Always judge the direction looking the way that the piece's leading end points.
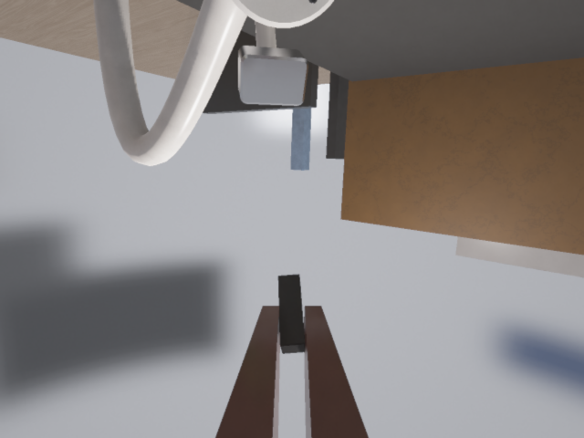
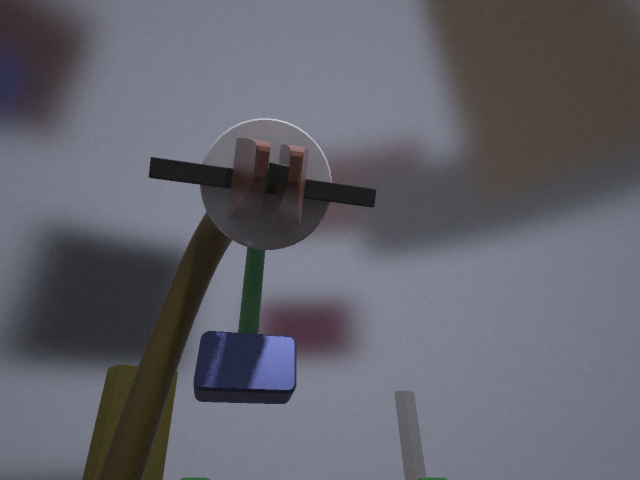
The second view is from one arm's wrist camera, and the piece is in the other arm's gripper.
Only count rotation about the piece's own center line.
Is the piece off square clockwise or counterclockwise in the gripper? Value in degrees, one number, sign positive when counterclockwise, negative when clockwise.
4
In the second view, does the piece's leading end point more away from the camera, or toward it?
Toward
